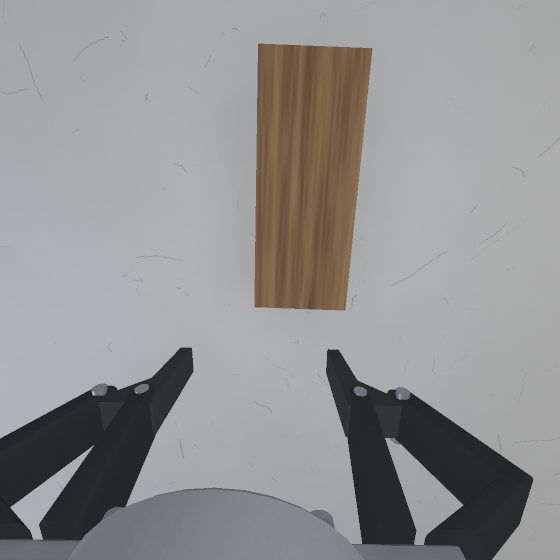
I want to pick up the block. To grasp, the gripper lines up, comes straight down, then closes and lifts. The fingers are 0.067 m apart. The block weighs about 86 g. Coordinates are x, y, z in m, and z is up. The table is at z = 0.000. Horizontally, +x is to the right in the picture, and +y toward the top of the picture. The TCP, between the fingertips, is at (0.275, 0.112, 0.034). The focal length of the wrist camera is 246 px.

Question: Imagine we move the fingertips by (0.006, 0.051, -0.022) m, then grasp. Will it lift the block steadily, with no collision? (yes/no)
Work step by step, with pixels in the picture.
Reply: Open fingertips: (210, 253) and (334, 254)
Their height above the table: 0.013 m
Way in: a finger hits the block at (352, 245).
Answer: no

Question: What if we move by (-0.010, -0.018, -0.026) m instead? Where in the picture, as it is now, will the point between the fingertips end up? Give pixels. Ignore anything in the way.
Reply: (248, 364)
